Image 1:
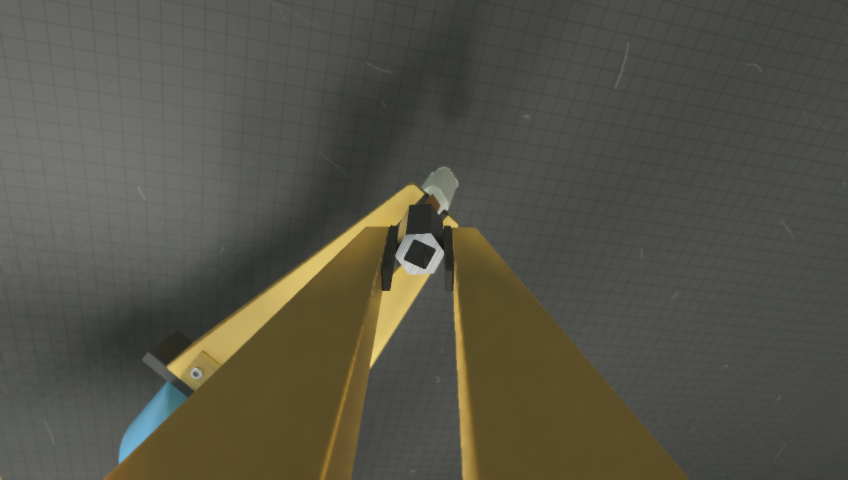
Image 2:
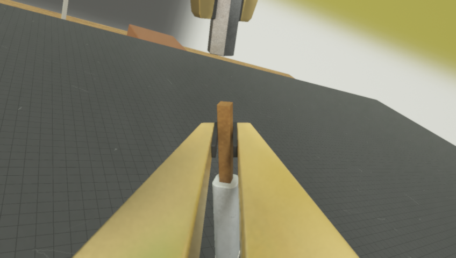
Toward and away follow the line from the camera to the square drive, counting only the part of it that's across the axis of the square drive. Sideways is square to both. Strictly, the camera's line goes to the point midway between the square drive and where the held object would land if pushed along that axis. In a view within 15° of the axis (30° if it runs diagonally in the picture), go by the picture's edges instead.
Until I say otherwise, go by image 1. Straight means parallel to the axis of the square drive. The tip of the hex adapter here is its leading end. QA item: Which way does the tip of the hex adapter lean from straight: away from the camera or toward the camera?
The tip leans 2° toward the camera.

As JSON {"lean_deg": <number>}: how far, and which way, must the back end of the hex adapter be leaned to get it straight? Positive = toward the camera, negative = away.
{"lean_deg": 2}

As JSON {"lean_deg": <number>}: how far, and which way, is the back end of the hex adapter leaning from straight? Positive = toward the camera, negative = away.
{"lean_deg": -2}

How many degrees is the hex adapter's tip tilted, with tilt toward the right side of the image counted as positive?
-8°

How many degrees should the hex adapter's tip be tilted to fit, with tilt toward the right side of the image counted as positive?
8°

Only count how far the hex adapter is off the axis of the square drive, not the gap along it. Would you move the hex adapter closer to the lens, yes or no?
No

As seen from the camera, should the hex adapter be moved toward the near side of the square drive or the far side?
far

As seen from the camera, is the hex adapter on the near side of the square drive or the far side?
near

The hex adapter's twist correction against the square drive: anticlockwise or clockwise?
The twist correction is clockwise.

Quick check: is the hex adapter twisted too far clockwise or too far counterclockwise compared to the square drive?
counterclockwise

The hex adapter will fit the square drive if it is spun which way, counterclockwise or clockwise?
clockwise
